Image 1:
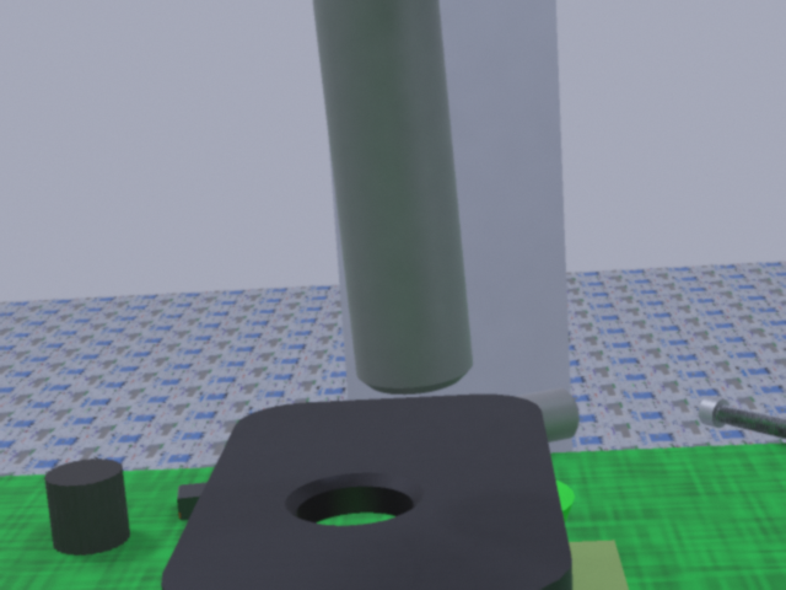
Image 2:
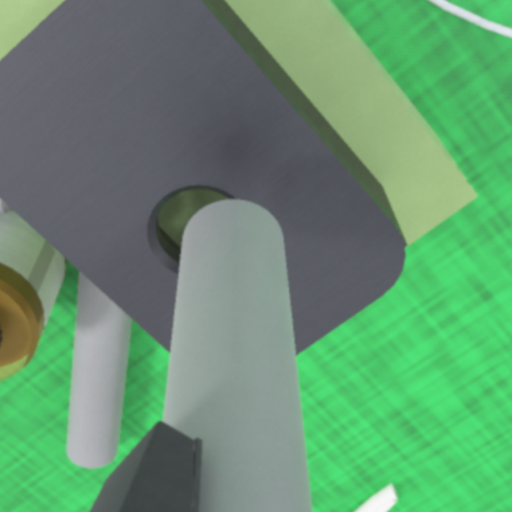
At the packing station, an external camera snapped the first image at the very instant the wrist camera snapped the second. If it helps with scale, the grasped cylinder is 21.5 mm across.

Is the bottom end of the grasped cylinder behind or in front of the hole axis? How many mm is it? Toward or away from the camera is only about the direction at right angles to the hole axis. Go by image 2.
In front, 10.3 mm
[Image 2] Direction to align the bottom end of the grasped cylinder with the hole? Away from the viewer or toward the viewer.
Away
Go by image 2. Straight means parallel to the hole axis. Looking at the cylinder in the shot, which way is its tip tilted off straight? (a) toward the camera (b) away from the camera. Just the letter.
a
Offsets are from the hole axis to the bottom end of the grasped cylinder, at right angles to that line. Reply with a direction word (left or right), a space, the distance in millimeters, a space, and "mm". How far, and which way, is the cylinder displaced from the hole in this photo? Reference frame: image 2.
right 7.7 mm
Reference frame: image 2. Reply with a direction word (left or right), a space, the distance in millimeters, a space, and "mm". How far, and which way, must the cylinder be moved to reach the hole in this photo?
left 7.7 mm
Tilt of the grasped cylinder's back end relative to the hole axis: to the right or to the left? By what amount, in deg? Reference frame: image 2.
0 degrees
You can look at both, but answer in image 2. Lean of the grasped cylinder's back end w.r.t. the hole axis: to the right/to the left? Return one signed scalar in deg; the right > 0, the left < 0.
0
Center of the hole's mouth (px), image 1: [354, 497]
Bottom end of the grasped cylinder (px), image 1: [415, 378]
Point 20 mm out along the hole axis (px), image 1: [346, 394]
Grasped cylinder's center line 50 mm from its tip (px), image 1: [386, 106]
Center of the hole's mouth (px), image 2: [199, 233]
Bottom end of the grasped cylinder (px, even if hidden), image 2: [233, 238]
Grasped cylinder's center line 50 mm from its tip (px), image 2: [232, 402]
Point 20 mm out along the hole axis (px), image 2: [196, 274]
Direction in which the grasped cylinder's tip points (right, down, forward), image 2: [-0.02, -0.48, 0.88]
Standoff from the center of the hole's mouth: 21.8 mm
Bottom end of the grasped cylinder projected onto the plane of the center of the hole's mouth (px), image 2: [233, 196]
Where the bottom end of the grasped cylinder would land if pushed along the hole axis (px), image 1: [422, 490]
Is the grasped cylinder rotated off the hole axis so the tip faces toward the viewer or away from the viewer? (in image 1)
Away
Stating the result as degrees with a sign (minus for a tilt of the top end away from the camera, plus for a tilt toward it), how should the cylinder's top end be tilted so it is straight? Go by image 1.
-2°
